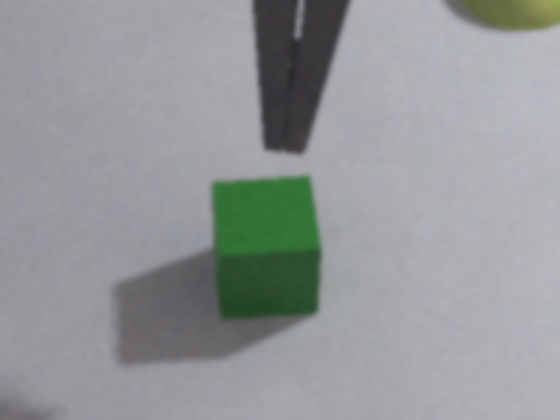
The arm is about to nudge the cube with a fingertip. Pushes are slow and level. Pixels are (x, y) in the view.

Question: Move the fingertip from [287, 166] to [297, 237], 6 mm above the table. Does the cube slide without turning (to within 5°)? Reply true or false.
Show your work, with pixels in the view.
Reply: In the view, it goes mostly down.
The center of mass is at [265, 248]. Projected to the push's height, it's at [264, 268].
The push's line passes right of the center of mass.
Pushing down, right of the center of mass, turns it clockwise.
Answer: false
